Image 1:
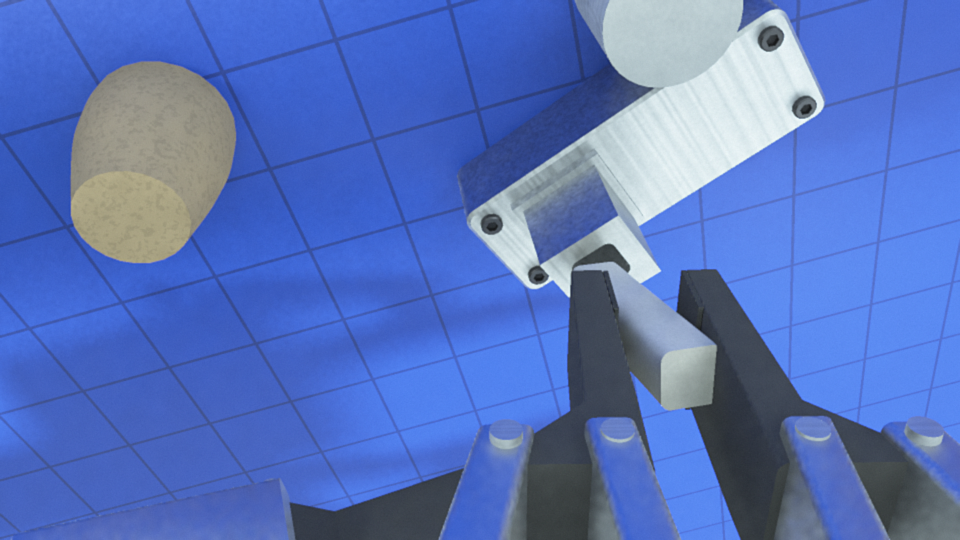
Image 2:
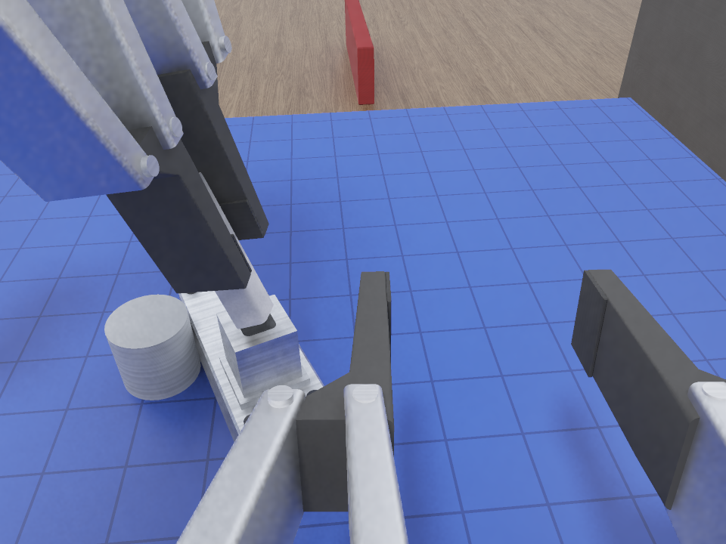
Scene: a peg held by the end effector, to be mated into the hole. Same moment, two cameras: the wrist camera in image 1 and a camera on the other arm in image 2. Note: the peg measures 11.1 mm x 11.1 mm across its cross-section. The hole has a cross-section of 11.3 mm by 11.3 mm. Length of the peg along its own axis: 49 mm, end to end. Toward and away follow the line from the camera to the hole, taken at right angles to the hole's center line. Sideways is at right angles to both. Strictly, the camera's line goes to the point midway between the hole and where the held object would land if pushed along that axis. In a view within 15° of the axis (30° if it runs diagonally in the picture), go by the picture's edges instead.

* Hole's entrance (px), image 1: [601, 268]
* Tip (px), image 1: [595, 287]
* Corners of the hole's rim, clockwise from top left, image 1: [568, 266], [610, 240], [633, 269], [592, 294]
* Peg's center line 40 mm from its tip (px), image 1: [669, 356]
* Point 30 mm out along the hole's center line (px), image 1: [639, 359]
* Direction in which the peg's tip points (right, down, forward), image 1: [-0.20, -0.30, 0.93]
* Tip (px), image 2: [255, 316]
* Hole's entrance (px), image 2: [255, 321]
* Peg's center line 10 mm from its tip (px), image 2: [241, 291]
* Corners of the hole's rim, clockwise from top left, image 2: [234, 317], [266, 306], [278, 326], [244, 337]
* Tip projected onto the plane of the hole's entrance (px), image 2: [257, 327]
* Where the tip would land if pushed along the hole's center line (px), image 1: [590, 273]
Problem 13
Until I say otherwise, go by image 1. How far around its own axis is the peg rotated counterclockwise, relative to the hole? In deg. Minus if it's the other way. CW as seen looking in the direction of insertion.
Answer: -35.5
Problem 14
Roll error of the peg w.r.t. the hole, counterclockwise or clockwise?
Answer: Clockwise
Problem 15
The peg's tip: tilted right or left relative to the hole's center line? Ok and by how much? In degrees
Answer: Left, 11.4°
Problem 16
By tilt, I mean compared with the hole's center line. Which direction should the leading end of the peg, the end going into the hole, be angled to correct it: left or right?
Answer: right
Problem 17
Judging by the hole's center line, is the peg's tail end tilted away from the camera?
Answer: No
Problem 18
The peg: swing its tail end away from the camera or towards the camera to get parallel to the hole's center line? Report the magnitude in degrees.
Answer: Away, 18.1°
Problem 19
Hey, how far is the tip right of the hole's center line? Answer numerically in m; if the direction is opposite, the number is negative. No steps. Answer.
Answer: -0.0029
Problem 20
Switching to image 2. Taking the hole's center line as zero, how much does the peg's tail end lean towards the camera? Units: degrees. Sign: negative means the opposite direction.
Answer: -12.3
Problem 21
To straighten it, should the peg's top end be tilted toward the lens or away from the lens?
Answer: Toward the lens, 12.3 degrees.
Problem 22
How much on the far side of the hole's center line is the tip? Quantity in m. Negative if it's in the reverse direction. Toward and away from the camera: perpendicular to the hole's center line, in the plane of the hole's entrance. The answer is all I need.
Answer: -0.0029
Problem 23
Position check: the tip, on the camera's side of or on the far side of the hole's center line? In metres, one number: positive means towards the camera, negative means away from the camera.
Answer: +0.0029
